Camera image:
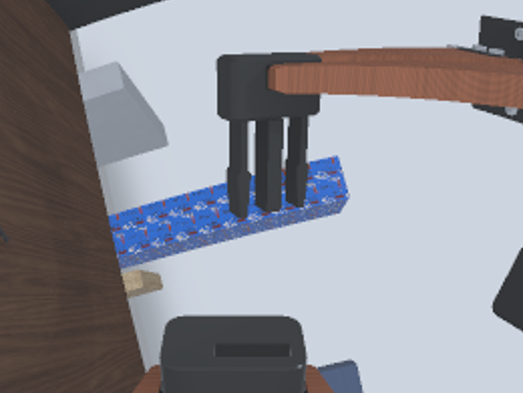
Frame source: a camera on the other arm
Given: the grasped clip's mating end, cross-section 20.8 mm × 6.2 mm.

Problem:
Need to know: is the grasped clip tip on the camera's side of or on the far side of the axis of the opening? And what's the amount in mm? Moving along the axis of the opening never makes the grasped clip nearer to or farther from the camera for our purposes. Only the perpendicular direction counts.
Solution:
far side, 5 mm
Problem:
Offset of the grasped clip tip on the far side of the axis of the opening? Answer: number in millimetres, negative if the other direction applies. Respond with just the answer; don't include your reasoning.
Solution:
5
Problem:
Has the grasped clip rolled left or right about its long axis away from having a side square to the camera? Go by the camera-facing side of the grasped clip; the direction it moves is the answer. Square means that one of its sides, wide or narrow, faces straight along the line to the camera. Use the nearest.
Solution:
right
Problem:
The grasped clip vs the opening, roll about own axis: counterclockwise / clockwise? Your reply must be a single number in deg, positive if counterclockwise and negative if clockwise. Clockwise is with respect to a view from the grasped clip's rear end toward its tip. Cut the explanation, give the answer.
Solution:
28.8
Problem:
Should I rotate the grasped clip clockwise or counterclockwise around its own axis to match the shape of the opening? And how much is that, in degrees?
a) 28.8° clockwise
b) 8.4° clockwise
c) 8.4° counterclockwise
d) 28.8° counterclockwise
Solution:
a
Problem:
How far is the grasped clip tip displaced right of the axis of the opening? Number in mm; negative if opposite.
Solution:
3
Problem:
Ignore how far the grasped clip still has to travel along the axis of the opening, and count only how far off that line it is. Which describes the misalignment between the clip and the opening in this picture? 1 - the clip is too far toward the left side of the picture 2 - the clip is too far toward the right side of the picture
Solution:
2
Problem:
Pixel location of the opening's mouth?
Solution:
[252, 349]
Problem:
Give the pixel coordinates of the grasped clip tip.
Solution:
[267, 208]
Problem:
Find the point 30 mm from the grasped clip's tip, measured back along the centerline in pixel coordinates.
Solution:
[269, 90]
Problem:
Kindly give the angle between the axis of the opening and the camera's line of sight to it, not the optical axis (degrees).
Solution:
55.5°
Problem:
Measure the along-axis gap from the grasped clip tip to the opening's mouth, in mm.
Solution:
39 mm
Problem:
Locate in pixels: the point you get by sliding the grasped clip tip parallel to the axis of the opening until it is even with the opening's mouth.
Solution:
[263, 340]
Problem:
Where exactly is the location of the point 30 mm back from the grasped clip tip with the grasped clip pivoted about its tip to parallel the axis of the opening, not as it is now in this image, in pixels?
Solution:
[270, 90]
